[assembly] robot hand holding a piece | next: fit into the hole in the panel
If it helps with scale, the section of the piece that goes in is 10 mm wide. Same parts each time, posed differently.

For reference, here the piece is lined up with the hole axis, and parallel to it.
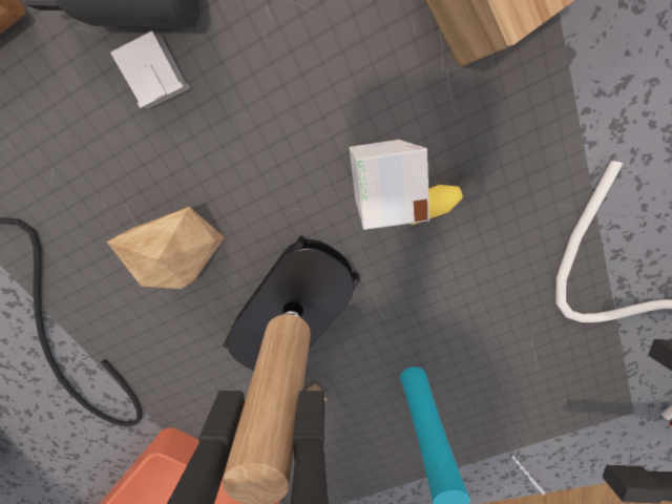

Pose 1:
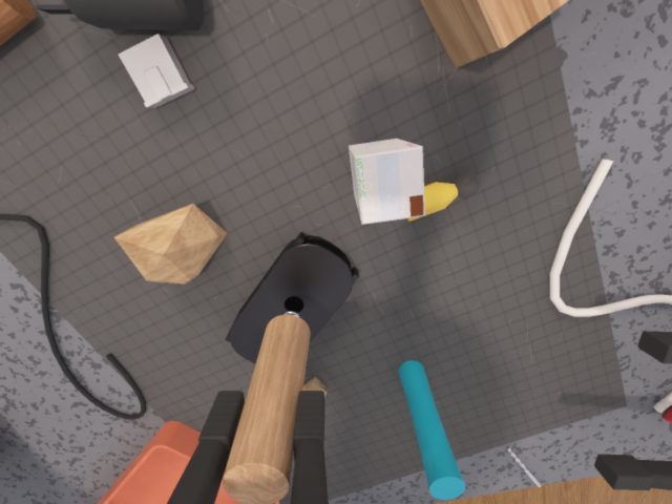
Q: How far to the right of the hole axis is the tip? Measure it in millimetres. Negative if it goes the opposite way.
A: 0.1
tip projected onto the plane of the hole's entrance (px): (294, 305)
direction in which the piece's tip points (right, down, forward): [-0.01, -0.38, 0.92]

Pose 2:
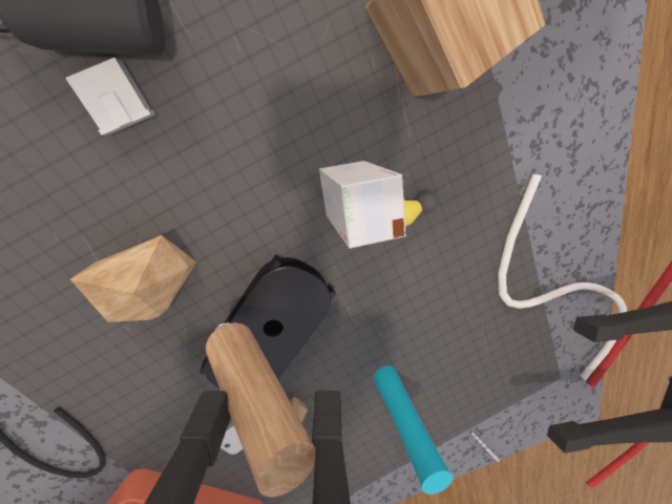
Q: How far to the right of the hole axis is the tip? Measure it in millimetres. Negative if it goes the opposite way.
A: -24.9
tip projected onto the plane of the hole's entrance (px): (226, 320)
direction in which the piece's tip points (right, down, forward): [-0.51, -0.30, 0.81]

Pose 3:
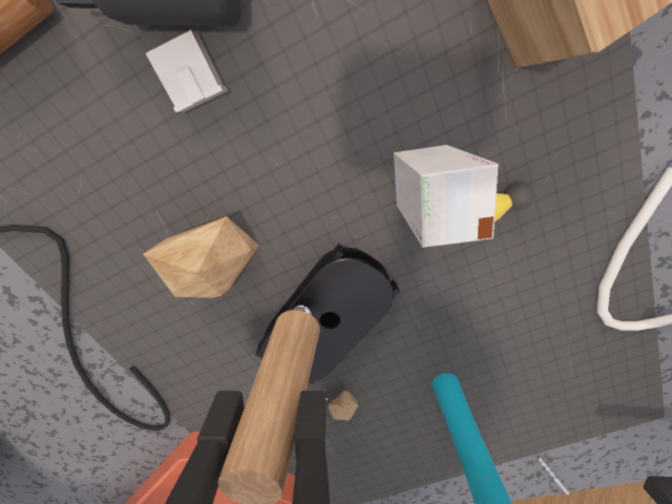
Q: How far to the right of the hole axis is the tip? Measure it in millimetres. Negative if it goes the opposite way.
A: -14.9
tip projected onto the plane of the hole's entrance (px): (302, 310)
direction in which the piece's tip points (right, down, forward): [0.09, -0.45, 0.89]

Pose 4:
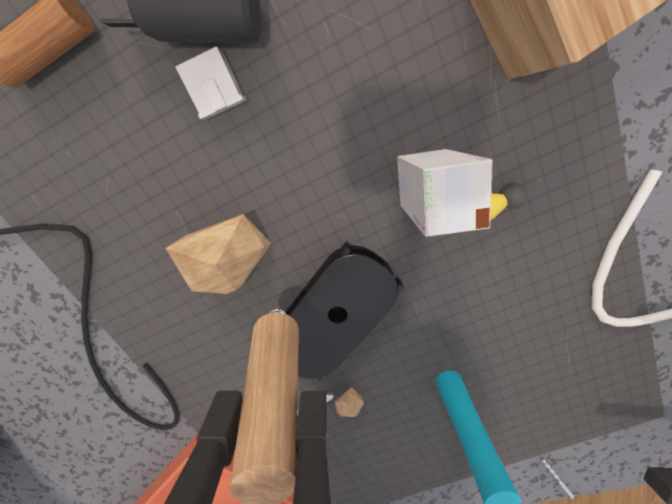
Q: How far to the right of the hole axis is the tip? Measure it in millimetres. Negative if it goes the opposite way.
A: -32.1
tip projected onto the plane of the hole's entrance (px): (280, 305)
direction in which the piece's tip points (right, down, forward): [-0.12, -0.41, 0.90]
